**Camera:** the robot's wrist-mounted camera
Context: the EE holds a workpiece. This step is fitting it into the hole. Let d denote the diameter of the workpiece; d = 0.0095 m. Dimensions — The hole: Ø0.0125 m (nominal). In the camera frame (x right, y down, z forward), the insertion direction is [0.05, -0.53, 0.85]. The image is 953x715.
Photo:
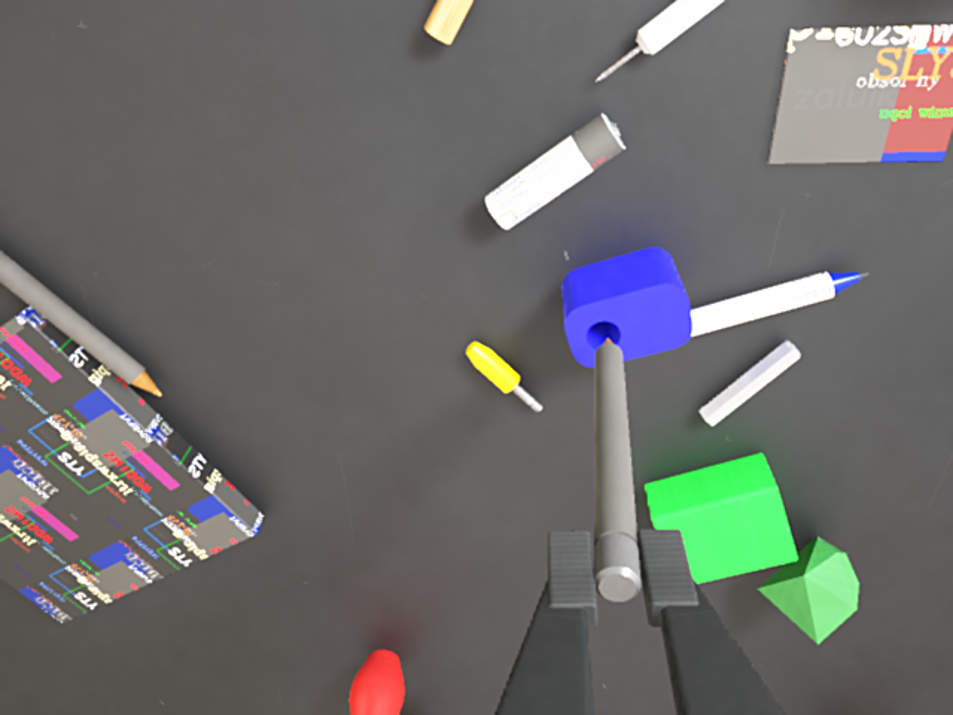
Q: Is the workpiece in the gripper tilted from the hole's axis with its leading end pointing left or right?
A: Right
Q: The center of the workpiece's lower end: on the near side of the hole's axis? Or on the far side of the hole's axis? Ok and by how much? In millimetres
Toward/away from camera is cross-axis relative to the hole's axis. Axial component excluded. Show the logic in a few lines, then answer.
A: Leading end at [607, 339], hole at [603, 336]
Gap along the axis ≈ 7.8 mm
Pushed straight in, it lands at [605, 328]
Its miss has a component of 7.2 px to the near side
Scale that way ≈ 2.38 px/mm
Offset = 7.2 / 2.38 = 3.0 mm
Answer: Near side, 3.0 mm
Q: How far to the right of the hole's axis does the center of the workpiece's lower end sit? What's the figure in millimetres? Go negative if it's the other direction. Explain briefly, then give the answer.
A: Leading end at [607, 339], hole at [603, 336]
Gap along the axis ≈ 7.8 mm
Pushed straight in, it lands at [605, 328]
Its miss has a component of 3.7 px right
Scale that way ≈ 2.82 px/mm
Offset = 3.7 / 2.82 = 1.3 mm
Answer: 1.3
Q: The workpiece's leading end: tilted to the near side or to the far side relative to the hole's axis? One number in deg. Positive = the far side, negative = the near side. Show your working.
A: If it were straight, the workpiece would be seen about 32° from end-on
It's seen about 25° from end-on
Its back end leans 32 - 25 = 7° to the near side, so its leading end points to the far side
Answer: 7
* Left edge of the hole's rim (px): [586, 339]
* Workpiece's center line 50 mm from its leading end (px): [610, 413]
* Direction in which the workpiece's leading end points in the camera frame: [0.13, -0.43, 0.89]
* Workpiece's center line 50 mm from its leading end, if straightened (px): [624, 429]
